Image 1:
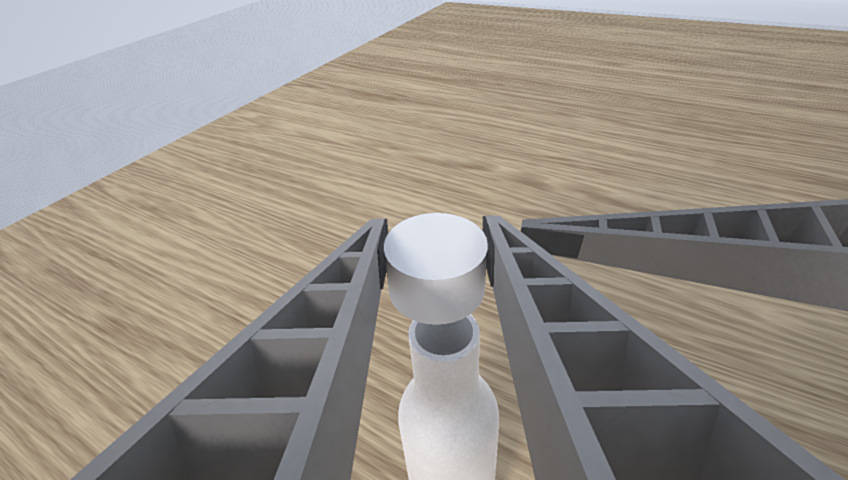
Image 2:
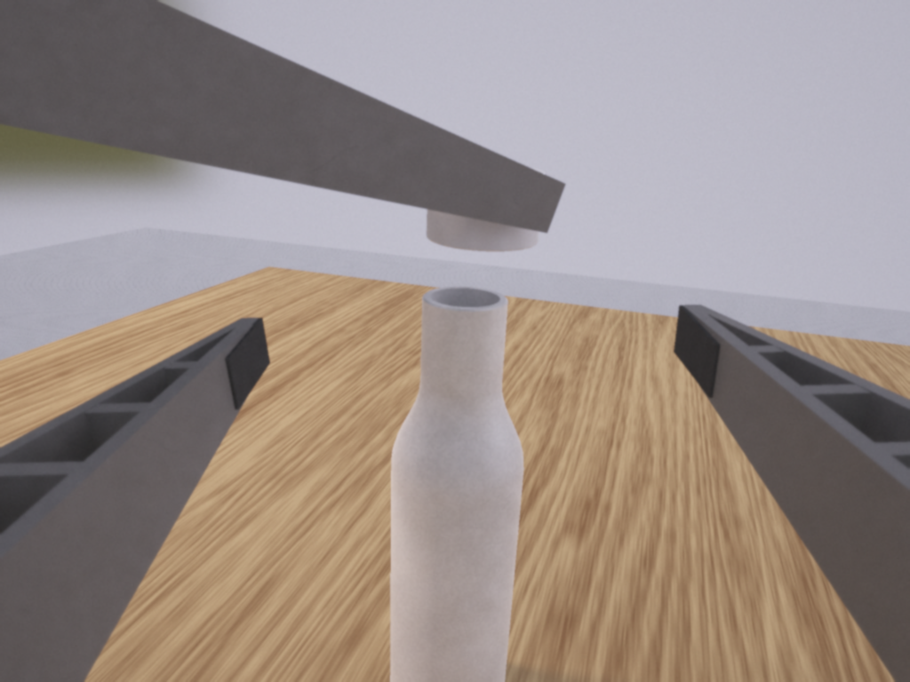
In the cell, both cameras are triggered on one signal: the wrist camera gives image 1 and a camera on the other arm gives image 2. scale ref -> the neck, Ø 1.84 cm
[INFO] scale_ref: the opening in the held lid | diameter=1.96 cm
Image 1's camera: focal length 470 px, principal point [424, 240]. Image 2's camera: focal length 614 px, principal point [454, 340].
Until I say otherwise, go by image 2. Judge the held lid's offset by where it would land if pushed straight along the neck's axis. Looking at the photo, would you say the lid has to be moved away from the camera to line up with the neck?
No
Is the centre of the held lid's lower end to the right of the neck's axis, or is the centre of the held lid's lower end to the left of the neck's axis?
Right
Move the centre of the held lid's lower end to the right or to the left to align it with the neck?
Left
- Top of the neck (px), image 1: [443, 331]
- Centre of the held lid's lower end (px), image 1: [436, 288]
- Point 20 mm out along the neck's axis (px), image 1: [440, 275]
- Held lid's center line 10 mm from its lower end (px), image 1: [435, 258]
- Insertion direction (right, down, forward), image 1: [0.06, 0.77, 0.63]
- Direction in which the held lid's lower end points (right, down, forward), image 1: [0.04, 0.77, 0.63]
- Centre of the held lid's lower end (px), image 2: [481, 239]
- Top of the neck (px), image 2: [465, 297]
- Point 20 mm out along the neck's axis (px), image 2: [469, 202]
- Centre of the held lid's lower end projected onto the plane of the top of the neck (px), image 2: [478, 295]
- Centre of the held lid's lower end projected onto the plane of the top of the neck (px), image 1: [438, 321]
